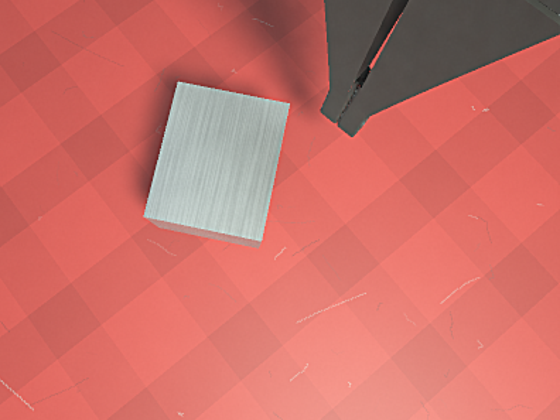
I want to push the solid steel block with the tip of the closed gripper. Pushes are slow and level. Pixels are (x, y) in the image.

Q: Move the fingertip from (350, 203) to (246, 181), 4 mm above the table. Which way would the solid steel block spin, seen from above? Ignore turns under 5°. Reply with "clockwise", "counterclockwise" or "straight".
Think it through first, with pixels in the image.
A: In the image, it goes mostly left.
The center of mass is at (220, 169). Projected to the push's height, it's at (221, 176).
The push's line passes through the center of mass.
Pushing left, through the center of mass, slides it with almost no turn.
Answer: straight
